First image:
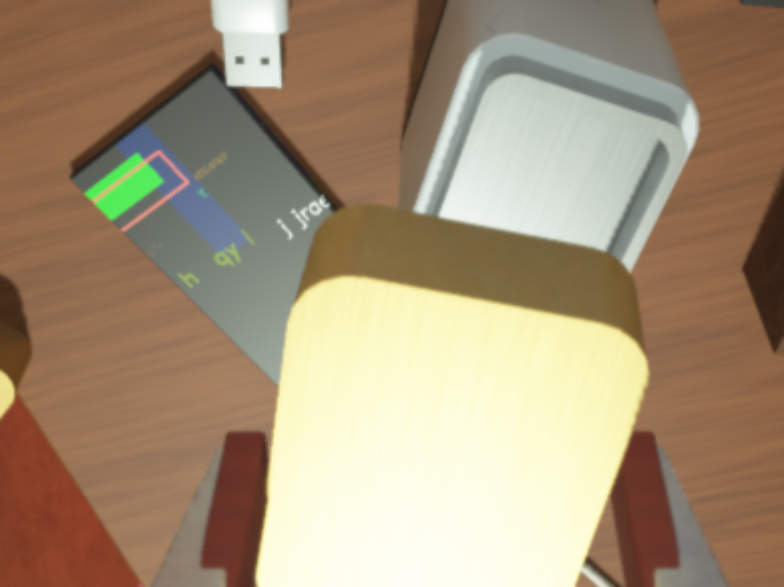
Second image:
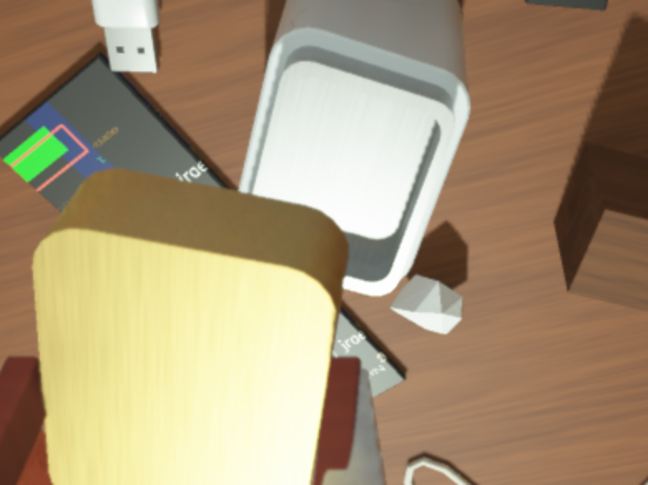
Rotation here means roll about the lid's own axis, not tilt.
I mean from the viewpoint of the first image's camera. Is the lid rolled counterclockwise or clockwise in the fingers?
clockwise
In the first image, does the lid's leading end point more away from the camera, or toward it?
away
